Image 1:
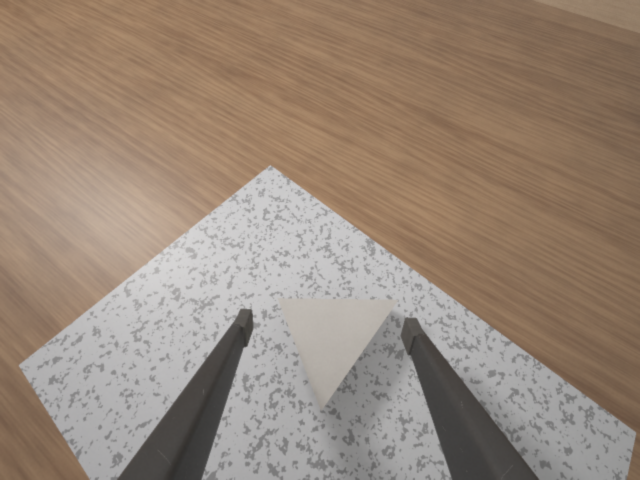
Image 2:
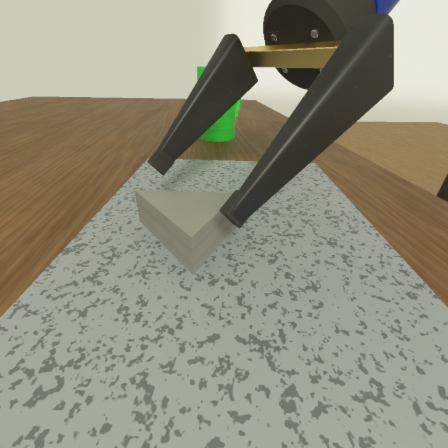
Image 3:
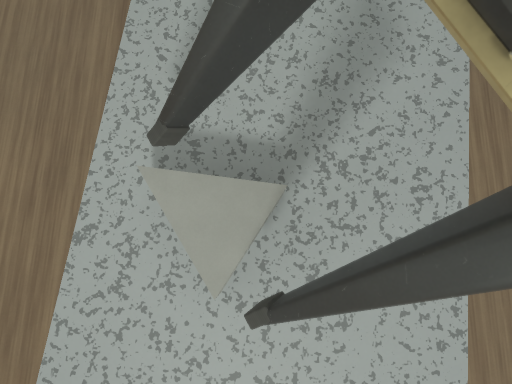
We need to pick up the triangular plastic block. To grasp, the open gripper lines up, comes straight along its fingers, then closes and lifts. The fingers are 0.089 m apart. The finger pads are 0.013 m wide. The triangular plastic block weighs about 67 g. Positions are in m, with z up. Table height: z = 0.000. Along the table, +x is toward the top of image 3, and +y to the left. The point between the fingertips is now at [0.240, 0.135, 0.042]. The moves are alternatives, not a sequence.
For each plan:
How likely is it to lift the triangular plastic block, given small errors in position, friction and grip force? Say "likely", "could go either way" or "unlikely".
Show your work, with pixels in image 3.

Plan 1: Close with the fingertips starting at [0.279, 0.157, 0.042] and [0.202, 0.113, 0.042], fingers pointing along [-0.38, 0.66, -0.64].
Open fingertips: [164, 146] and [252, 307]
Their height above the table: 0.042 m
Way in: clear.
Between the pads: nothing. They close 0.011 m to the side of it.
Answer: unlikely

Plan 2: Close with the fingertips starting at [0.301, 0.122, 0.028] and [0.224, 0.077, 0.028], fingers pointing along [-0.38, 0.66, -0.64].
Open fingertips: [236, 117] and [321, 257]
Their height above the table: 0.028 m
Way in: clear.
The fingers overlap it by 0.003 m from their tips.
They meet a corner or a slope.
That's too steep for friction to hold.
Answer: unlikely
